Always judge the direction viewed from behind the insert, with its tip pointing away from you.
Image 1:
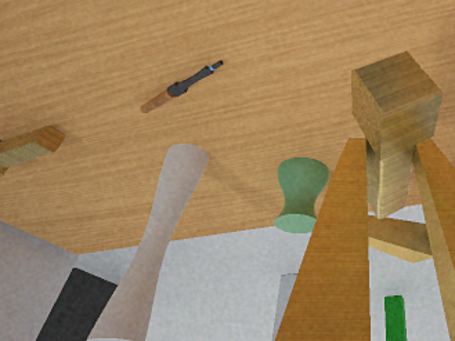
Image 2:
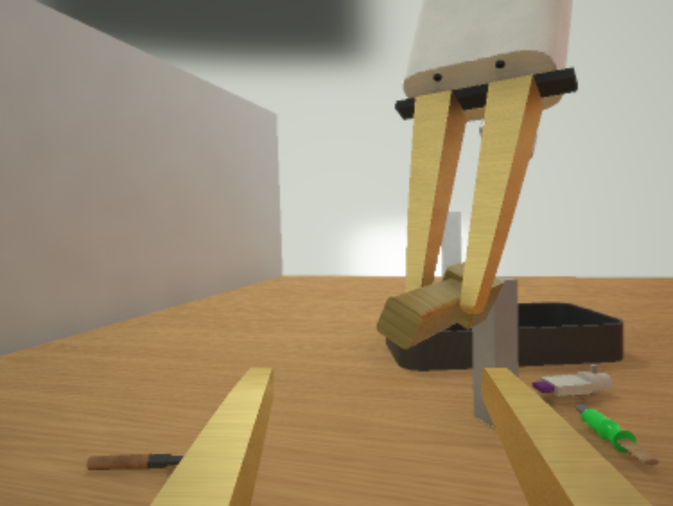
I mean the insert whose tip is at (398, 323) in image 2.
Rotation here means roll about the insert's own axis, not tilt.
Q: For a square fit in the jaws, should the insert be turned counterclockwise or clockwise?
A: Clockwise

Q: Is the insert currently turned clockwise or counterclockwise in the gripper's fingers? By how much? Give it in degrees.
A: Counterclockwise, 27 degrees
